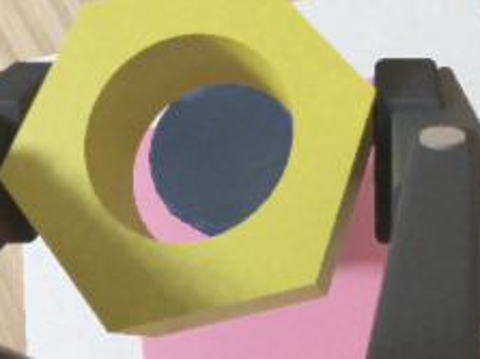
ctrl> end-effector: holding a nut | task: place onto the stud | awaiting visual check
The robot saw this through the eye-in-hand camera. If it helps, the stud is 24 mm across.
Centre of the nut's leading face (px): (221, 168)
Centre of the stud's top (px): (223, 148)
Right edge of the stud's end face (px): (294, 147)
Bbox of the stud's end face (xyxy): [151, 79, 294, 222]
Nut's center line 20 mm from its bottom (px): (189, 132)
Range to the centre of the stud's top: 12.9 cm
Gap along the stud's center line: 9.7 mm
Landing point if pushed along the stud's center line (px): (233, 181)

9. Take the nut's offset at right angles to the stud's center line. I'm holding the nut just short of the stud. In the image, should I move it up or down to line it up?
up

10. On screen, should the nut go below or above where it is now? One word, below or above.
above

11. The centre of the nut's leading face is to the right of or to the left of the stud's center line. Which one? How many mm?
Right, 1.9 mm

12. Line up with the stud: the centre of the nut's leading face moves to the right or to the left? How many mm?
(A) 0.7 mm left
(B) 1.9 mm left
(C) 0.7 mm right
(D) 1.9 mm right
B

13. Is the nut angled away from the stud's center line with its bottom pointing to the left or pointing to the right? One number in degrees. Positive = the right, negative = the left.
-0.2
